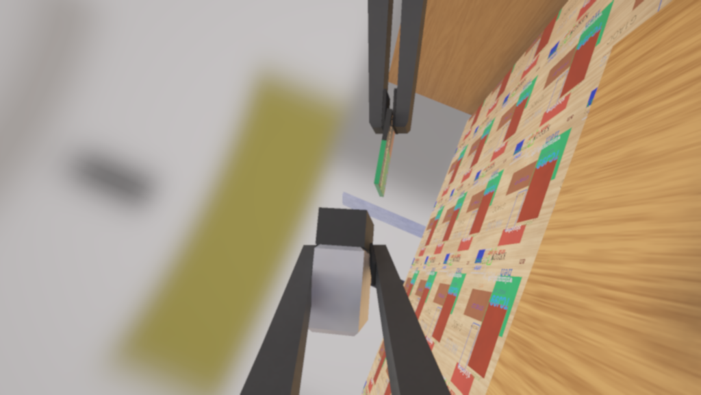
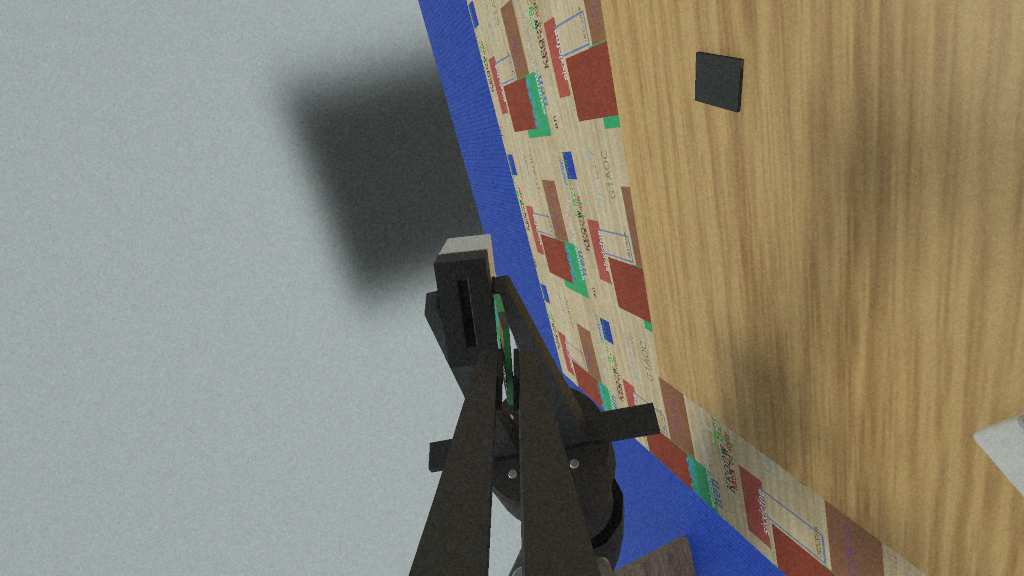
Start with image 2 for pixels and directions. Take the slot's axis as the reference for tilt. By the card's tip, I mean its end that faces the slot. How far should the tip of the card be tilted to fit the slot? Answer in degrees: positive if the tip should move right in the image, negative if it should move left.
+6°
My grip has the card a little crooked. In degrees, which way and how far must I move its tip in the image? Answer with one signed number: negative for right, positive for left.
-6°
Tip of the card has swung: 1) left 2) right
1
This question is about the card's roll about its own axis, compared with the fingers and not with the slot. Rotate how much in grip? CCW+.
-5°
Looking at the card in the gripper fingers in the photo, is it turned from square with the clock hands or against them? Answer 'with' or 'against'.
against
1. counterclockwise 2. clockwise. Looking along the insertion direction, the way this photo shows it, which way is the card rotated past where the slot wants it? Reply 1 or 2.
2
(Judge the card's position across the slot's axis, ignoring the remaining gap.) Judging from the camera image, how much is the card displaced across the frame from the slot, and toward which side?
11.9 mm toward the right
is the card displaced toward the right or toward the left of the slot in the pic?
toward the right
